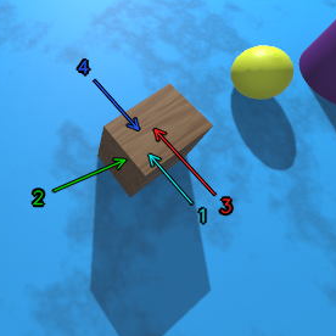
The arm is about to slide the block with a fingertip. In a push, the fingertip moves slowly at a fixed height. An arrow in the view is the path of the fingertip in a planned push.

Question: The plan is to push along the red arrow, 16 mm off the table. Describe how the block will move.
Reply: It slides, and turns counterclockwise by about 25° (seen from above).
